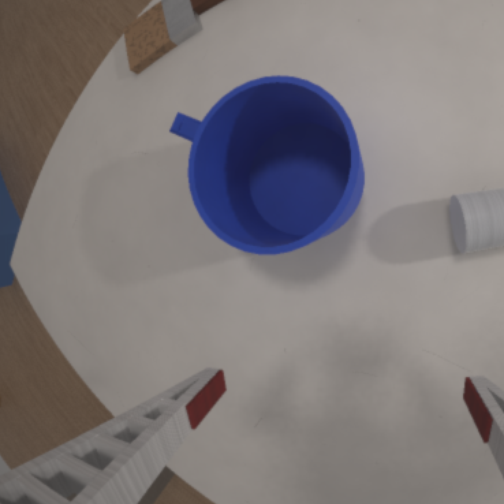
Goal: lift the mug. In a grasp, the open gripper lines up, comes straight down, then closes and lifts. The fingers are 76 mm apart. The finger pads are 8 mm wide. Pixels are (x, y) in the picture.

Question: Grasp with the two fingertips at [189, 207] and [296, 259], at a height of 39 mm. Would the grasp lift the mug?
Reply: No.
